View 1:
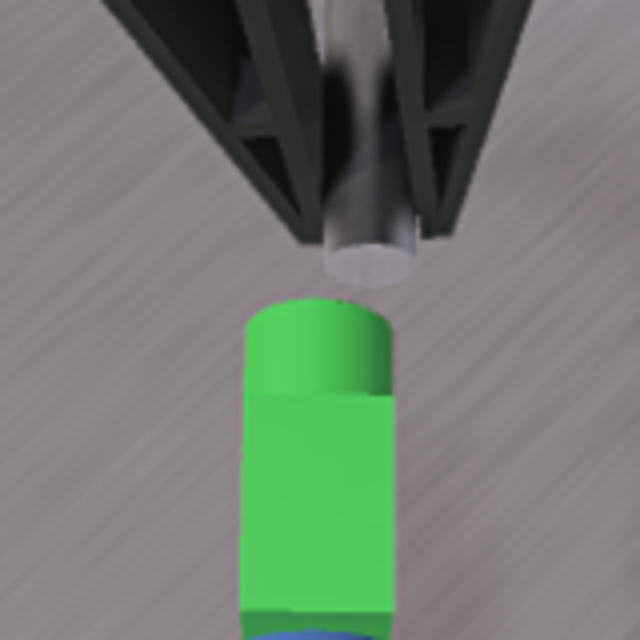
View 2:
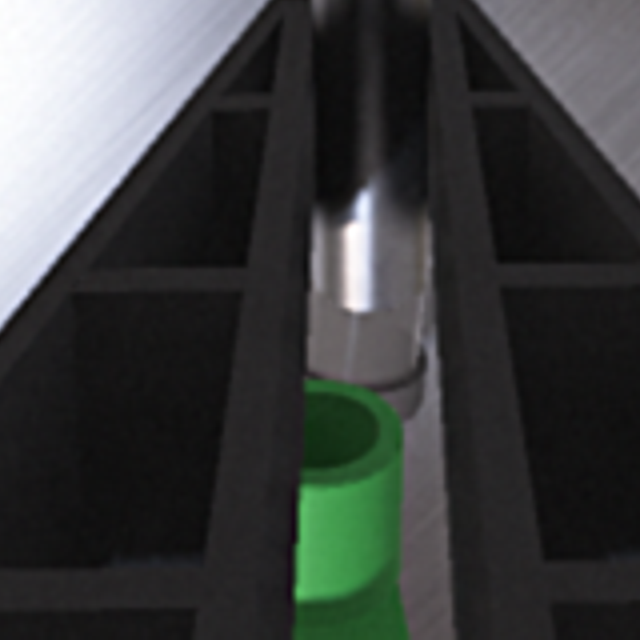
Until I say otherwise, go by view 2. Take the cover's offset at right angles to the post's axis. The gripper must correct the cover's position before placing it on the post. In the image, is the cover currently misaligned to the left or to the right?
To the left
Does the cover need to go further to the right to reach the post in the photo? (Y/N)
Y
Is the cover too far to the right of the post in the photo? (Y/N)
N
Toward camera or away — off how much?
7 mm toward the camera.
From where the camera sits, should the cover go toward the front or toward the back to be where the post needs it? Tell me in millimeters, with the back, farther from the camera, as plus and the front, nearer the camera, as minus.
+7 mm
